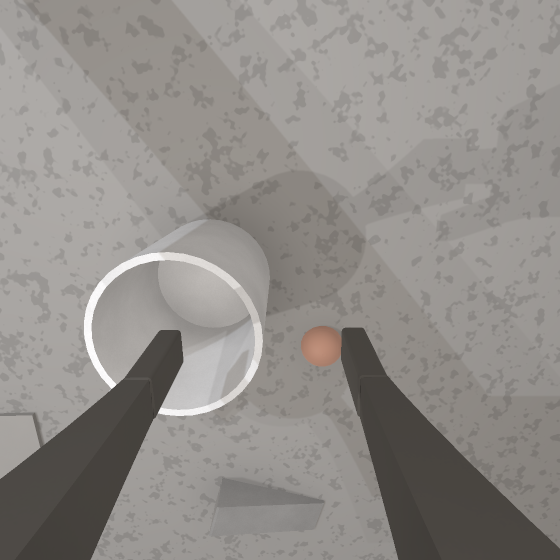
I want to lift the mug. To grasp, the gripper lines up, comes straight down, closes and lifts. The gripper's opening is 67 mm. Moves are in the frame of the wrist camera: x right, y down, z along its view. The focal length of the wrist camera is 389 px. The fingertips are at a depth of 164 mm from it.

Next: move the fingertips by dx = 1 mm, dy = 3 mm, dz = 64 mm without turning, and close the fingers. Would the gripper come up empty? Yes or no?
No
